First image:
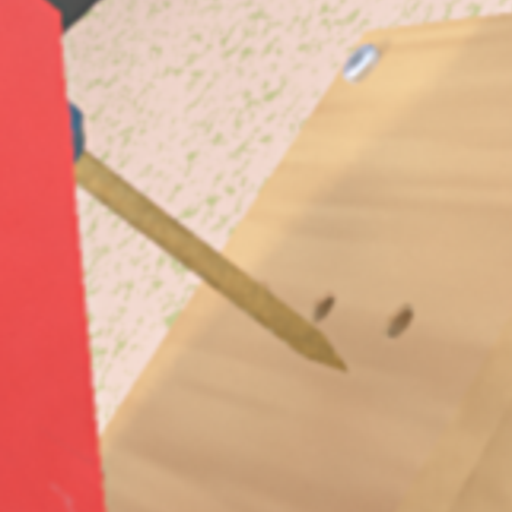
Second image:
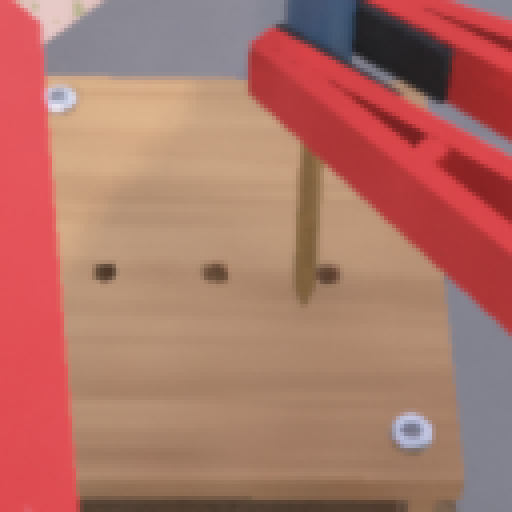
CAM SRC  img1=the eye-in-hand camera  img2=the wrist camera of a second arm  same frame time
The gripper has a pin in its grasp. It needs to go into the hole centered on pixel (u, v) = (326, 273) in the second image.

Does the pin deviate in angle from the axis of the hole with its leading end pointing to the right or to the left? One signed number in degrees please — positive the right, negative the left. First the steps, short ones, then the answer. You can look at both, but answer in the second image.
Leading end at [303, 306]
30 mm back along its center line: [313, 123]
If it were straight, that would be at [313, 123]
The difference has a component of 0.0 px to the right
At about 9.49 px/mm, that's 0.0 / 9.49 = 0.0 mm
Its tail end leans asin(0.0 / 30) = 0° that way
Answer: 0
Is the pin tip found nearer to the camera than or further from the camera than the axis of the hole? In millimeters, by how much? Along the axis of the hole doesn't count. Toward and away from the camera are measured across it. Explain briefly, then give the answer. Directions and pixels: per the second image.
The second image: leading end at [303, 306], hole at [326, 273]
The first image: leading end at [346, 370], hole at [398, 321]
Let g be the gap along the axis, d the offset away from the second image's camera, and s the offset to the right in the second image
s ≈ -2.5 mm
In the second image it looks -4.1 mm out along the axis: 0.66 g + 0.75 d + 0.01 s = -4.1
In the first image it looks 5.9 mm across the axis (down is positive): -0.98 d - 0.19 s = 5.9
Solving: g = 0.1 mm, d = -5.5 mm
Answer: 5.5 mm nearer
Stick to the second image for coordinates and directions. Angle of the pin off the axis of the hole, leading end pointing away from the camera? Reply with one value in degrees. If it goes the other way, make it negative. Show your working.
If it were straight, the pin would be seen about 40° from end-on
It's seen about 40° from end-on
Its tail end leans 40 - 40 = 0°
Answer: 0
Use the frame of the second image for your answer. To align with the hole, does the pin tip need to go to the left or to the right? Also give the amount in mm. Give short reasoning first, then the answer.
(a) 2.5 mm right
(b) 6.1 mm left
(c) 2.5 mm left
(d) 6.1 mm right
Leading end at [303, 306], hole at [326, 273]
Gap along the axis ≈ 0.2 mm
Pushed straight in, it lands at [303, 307]
Its miss has a component of 21.2 px to the left
Scale that way ≈ 8.37 px/mm
Offset = 21.2 / 8.37 = 2.5 mm
Answer: a
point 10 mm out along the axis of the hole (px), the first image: [313, 254]
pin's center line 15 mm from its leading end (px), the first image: [215, 270]
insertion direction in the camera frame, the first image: [0.71, 0.59, 0.38]
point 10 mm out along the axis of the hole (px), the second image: [330, 216]
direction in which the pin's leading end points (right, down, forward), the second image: [-0.04, 0.71, 0.70]
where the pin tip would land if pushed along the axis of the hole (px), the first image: [347, 371]
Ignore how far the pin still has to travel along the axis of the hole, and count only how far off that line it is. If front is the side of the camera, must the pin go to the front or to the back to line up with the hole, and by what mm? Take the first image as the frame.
To the front, 1.6 mm.
